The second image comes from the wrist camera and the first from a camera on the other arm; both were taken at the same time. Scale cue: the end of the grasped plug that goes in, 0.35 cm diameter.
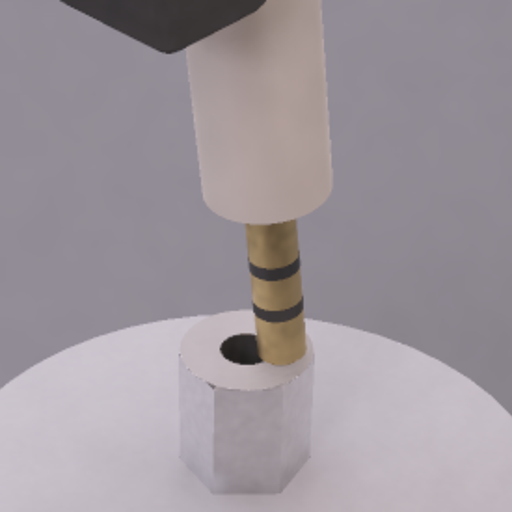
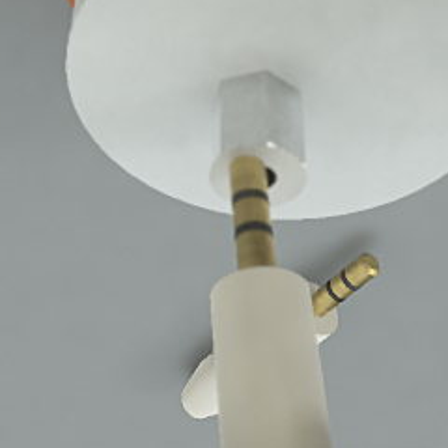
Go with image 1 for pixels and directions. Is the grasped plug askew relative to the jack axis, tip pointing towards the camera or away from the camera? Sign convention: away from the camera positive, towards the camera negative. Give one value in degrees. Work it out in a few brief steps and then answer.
If it were straight, the grasped plug would be seen about 53° from end-on
It's seen about 53° from end-on
Its back end leans 53 - 53 = 0°
Answer: 0
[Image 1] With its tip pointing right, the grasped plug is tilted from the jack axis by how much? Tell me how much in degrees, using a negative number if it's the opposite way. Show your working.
Tip at (282, 355)
20 mm back along its center line: (260, 107)
If it were straight, that would be at (290, 104)
The difference has a component of 30.4 px left
At about 15.59 px/mm, that's 30.4 / 15.59 = 1.9 mm
Its back end leans asin(1.9 / 20) = 5° that way, so its tip points right
Answer: 5
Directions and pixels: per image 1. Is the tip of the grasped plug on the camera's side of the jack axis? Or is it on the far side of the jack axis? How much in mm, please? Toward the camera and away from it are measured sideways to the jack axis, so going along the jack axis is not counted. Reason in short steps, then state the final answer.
Image 1: tip at (282, 355), jack at (246, 349)
Image 2: tip at (246, 162), jack at (257, 177)
Let g be the gap along the axis, d the offset away from image 1's camera, and s the offset to the right in image 1
s ≈ 2.6 mm
In image 1 it looks -0.4 mm out along the axis: 0.8 g + 0.59 d - 0.01 s = -0.4
In image 2 it looks -1.1 mm across the axis (right is positive): -0.72 d - 0.7 s = -1.1
Solving: g = 0.3 mm, d = -1.0 mm
Answer: 1.0 mm to the camera's side
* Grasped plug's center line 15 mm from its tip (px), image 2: (261, 304)
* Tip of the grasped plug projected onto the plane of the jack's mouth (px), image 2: (246, 160)
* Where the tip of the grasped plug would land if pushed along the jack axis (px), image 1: (282, 358)
